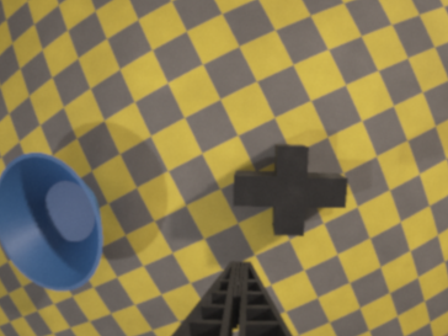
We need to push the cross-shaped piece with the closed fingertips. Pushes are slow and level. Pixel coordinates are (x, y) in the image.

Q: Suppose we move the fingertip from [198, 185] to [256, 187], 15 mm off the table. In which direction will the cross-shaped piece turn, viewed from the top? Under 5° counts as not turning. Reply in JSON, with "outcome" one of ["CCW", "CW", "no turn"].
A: {"outcome": "no turn"}

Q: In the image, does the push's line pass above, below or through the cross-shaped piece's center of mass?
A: Through it

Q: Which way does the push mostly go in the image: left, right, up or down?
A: right
